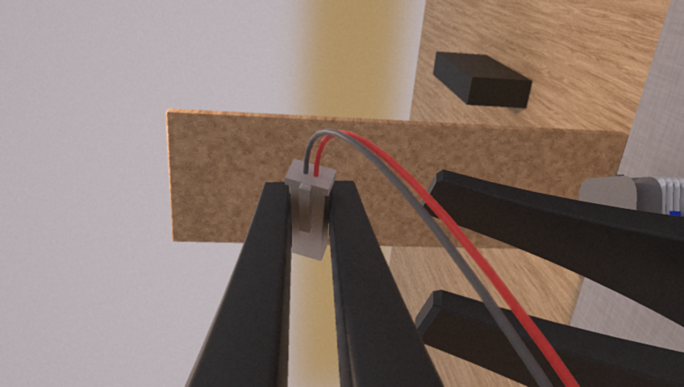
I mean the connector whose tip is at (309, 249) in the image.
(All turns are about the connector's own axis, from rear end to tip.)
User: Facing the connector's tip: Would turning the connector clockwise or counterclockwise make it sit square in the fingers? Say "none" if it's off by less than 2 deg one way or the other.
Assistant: clockwise
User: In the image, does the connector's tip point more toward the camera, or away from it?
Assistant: away
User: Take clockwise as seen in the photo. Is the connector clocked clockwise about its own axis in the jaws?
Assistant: yes
